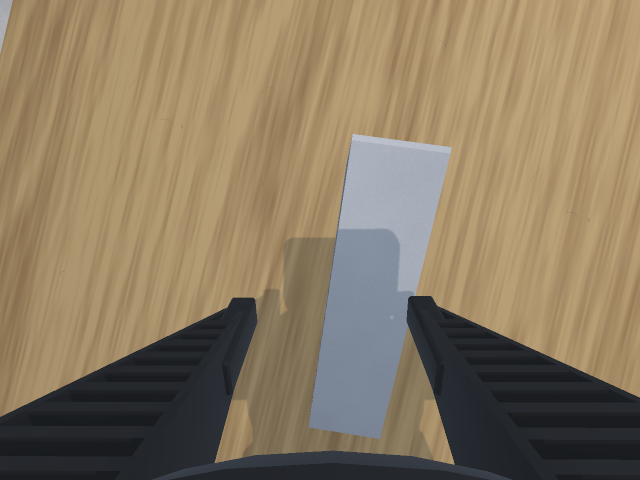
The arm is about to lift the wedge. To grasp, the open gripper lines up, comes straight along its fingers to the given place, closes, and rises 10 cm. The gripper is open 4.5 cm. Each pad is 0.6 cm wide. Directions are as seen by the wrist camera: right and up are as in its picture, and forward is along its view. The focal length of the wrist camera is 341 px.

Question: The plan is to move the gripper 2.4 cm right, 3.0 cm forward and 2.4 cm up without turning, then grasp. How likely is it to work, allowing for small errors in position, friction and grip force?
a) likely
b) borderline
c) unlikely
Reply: b

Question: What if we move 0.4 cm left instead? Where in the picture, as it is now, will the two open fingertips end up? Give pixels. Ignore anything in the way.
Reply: (242, 310) and (392, 309)

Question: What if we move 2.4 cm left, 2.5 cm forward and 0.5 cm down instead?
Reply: (203, 310) and (323, 309)

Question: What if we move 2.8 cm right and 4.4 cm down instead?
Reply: (348, 456) and (499, 457)

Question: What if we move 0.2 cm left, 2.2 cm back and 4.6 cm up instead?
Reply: (232, 137) and (424, 133)

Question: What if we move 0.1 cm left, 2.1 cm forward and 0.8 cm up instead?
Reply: (265, 277) and (390, 276)

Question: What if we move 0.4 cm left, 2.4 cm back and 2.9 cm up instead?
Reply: (218, 204) and (414, 201)

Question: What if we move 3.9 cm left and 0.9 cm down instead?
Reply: (128, 340) and (277, 339)

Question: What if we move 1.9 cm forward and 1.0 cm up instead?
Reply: (266, 270) and (393, 269)
